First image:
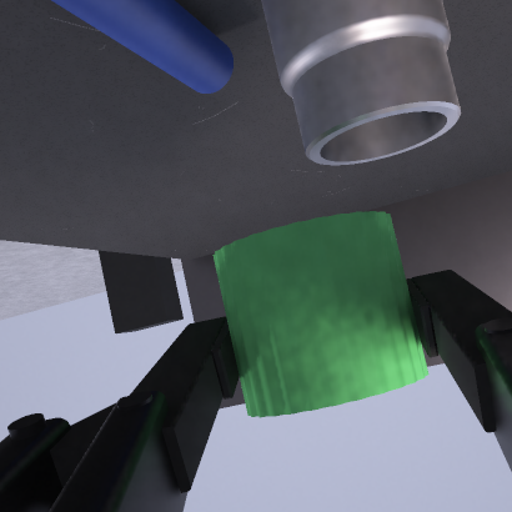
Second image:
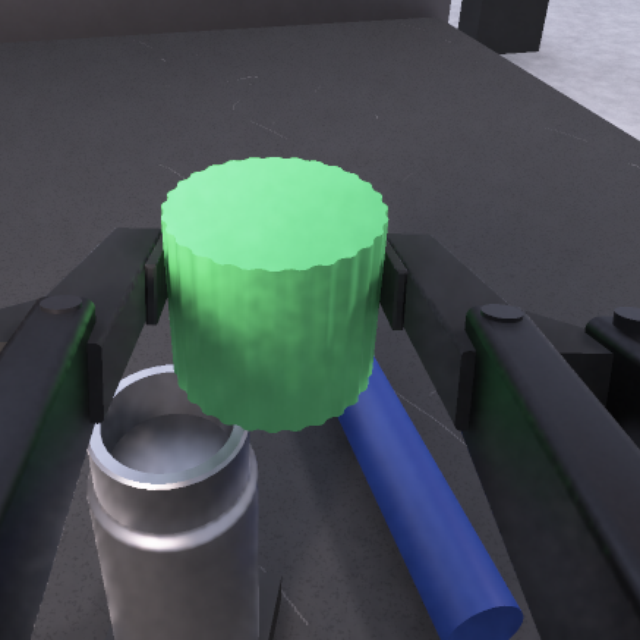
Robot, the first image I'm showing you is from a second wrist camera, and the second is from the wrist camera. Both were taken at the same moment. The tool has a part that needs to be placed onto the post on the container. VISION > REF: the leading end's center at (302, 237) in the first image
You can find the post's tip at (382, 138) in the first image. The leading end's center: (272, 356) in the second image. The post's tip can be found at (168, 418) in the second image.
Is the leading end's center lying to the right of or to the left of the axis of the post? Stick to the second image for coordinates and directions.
Right
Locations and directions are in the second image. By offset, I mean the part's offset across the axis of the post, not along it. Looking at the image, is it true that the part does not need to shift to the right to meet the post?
Yes
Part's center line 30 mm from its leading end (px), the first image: (336, 386)
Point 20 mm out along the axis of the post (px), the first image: (406, 236)
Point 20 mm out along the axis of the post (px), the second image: (160, 337)
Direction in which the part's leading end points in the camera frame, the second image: [0.00, 0.86, 0.51]
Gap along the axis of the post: 15.4 mm
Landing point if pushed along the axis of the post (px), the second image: (272, 417)
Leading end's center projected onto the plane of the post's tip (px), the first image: (285, 163)
